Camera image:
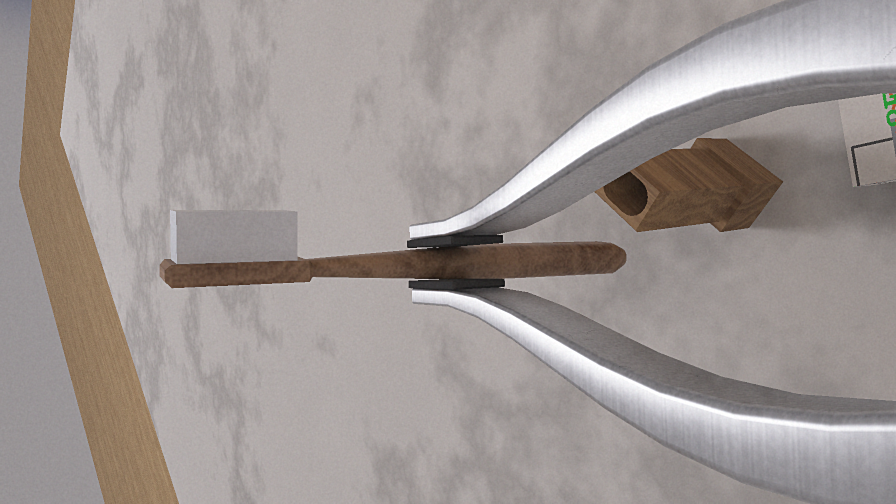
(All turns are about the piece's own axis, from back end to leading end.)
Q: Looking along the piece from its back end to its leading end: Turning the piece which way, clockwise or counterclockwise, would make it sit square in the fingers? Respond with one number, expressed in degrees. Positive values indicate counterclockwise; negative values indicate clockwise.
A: +6.5

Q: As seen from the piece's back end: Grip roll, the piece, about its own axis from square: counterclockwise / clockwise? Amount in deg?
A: 6.5° clockwise

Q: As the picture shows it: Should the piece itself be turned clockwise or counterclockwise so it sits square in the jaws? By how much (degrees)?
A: 6.5° counterclockwise
